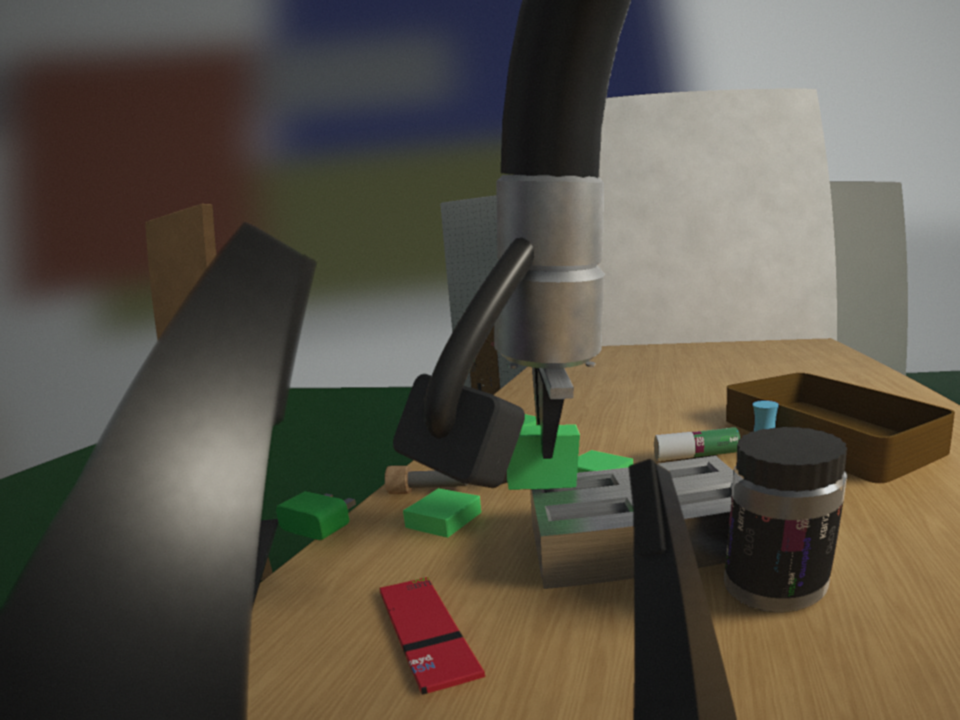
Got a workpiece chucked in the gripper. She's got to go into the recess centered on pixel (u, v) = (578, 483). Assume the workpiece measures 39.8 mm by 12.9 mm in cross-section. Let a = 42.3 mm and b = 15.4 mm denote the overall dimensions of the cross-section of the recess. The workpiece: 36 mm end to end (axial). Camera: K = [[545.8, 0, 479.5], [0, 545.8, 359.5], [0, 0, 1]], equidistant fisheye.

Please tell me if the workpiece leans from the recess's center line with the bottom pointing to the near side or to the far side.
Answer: Far side
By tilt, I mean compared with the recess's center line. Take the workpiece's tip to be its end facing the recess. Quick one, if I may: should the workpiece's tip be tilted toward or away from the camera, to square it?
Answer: Toward
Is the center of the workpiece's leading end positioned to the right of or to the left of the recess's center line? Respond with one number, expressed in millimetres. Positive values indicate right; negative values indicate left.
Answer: -22.4
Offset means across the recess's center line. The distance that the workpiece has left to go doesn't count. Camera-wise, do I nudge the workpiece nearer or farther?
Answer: farther
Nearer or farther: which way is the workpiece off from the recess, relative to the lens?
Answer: Nearer
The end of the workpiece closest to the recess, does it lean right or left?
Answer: It leans left.
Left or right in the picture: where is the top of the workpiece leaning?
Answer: Right
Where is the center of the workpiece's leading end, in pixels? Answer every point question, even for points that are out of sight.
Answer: [541, 483]
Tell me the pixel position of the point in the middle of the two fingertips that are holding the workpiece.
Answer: [544, 447]
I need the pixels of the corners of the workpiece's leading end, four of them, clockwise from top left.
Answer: [508, 480], [571, 477], [574, 487], [509, 490]
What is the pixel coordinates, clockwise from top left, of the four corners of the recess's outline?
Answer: [542, 481], [610, 474], [615, 484], [544, 491]
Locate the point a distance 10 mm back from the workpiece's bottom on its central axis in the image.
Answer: [541, 469]
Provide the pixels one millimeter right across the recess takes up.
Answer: 1.7
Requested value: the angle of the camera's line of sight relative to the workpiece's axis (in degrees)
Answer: 58
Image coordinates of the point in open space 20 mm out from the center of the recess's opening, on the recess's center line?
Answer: [577, 451]
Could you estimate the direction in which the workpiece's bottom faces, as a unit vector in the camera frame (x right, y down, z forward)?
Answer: [0.01, 0.95, 0.32]
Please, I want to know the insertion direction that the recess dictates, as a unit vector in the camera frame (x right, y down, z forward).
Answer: [0.09, 0.98, 0.16]
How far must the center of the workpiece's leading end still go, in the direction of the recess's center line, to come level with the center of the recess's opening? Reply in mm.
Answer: 2.5 mm
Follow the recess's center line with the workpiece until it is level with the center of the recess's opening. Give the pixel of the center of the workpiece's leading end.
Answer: [541, 487]
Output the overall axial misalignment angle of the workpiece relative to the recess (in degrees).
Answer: 10
